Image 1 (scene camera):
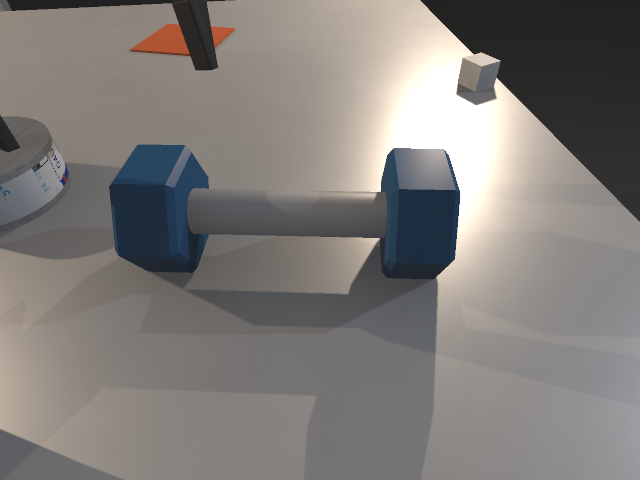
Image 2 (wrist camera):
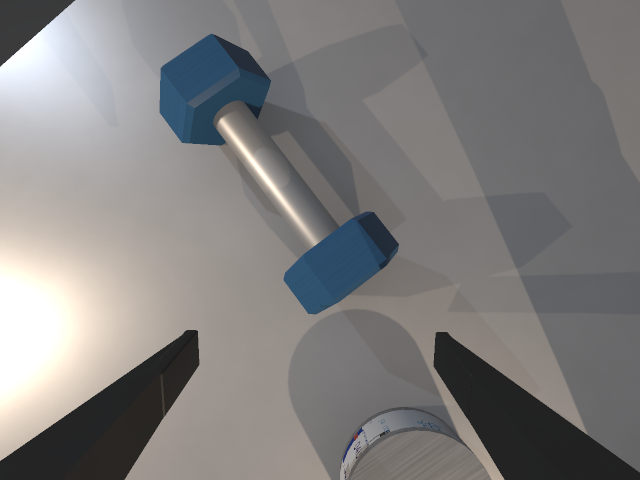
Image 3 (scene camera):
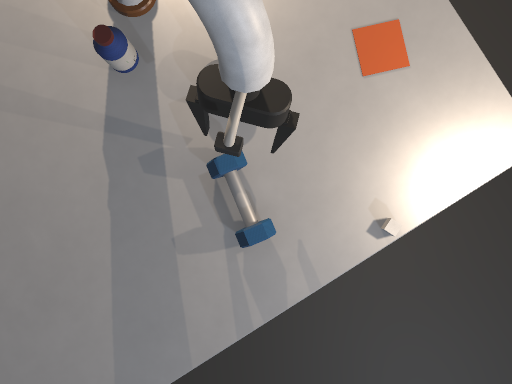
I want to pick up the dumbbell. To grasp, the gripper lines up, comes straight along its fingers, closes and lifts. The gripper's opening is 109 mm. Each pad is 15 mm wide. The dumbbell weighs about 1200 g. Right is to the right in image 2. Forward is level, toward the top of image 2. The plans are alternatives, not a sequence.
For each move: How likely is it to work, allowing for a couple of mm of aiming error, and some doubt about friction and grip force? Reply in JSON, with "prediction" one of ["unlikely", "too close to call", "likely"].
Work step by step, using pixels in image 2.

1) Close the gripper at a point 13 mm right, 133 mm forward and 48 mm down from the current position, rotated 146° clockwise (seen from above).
Open fingertips: (265, 166) and (405, 78)
Their height above the table: 24 mm
Way in: a finger hits the dumbbell at (247, 139).
Answer: {"prediction": "unlikely"}

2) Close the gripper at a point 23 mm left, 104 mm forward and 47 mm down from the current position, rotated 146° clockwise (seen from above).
Open fingertips: (207, 210) and (352, 119)
Their height above the table: 25 mm
Way in: clear.
The fingers overlap it by 19 mm from their tips.
Width at the pads: 23 mm
Once gripped, the pads press on it head-on.
Weight: about 1200 g
Center of mass: (277, 177)
The pads can hold that.
Answer: {"prediction": "likely"}

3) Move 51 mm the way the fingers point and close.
Open fingertips: (227, 308) and (406, 310)
Their height above the table: 23 mm
Way in: clear.
The fingers overlap it by 18 mm from their tips.
They meet a corner or a slope.
That's too steep for friction to hold.
Answer: {"prediction": "unlikely"}

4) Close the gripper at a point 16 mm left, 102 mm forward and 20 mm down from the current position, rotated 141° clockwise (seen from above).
Open fingertips: (209, 212) and (364, 93)
Their height above the table: 52 mm
Way in: clear.
Between the pads: nothing. They close 10 mm short of it.
Answer: {"prediction": "unlikely"}

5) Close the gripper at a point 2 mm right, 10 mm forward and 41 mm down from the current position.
Open fingertips: (227, 314) and (413, 316)
Their height above the table: 31 mm
Way in: clear.
The fingers overlap it by 8 mm from their tips.
They meet a corner or a slope.
That's too steep for friction to hold.
Answer: {"prediction": "unlikely"}

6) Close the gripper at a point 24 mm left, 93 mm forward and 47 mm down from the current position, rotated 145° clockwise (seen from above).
Open fingertips: (205, 229) and (350, 133)
Their height above the table: 26 mm
Way in: clear.
The fingers overlap it by 18 mm from their tips.
Width at the pads: 24 mm
Once gripped, the pads press on it head-on.
Weight: about 1200 g
Center of mass: (277, 177)
The pads can hold that.
Answer: {"prediction": "likely"}
